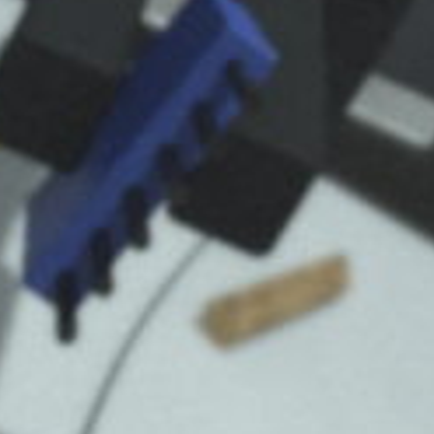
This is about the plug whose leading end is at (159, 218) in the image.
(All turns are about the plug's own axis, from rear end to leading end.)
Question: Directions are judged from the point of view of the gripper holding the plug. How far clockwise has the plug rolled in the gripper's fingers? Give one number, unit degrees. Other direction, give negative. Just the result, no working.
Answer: -13
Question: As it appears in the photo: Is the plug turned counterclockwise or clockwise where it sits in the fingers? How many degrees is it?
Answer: Clockwise, 13 deg
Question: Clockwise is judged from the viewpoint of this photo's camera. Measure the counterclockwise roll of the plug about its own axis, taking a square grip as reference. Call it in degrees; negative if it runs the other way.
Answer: -13
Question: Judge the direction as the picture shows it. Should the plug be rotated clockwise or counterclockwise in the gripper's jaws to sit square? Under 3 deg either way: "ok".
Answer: Counterclockwise
